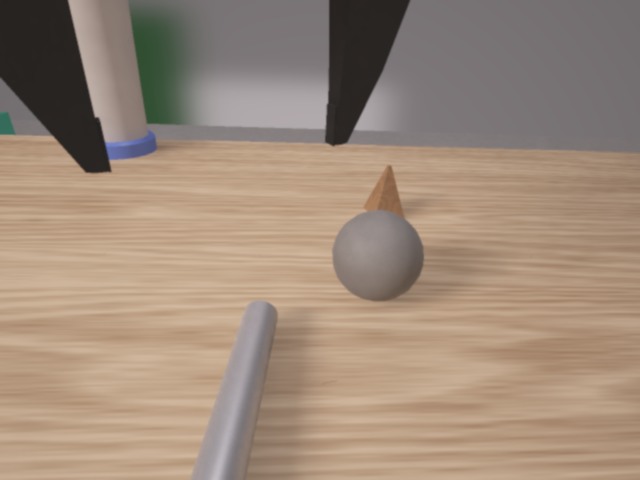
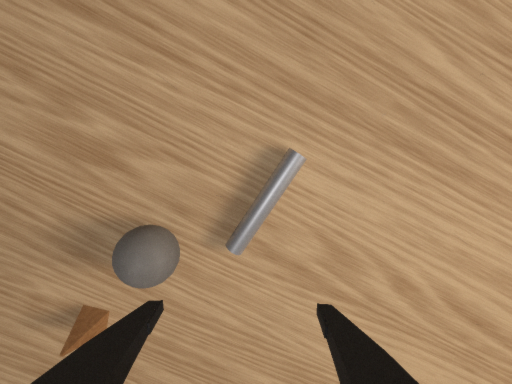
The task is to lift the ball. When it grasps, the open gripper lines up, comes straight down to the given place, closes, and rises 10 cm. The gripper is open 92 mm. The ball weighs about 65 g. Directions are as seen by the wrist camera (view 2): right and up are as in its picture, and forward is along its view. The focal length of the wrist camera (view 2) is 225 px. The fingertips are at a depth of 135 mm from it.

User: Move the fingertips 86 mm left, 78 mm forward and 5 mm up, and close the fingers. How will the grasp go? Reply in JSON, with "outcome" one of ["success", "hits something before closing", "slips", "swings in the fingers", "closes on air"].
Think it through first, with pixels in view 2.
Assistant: Open fingertips: (106, 258) and (203, 260)
Their height above the table: 35 mm
Way in: clear.
The fingers overlap it by 24 mm from their tips.
Width at the pads: 57 mm
Once gripped, the pads press on it about 10° from head-on.
Weight: about 65 g
Center of mass: (148, 255), 1 mm horizontally from the middle of where it's gripped
The pads can hold that.
Answer: {"outcome": "success"}

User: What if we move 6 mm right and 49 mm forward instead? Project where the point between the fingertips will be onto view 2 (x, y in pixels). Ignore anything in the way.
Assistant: (251, 275)

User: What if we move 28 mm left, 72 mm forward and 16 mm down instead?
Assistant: (215, 283)

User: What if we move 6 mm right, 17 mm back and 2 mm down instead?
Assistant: (249, 326)

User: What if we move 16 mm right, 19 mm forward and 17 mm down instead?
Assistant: (265, 317)

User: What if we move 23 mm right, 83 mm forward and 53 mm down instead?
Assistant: (269, 316)

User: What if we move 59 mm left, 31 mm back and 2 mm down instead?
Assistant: (106, 344)

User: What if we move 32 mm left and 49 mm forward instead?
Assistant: (204, 276)
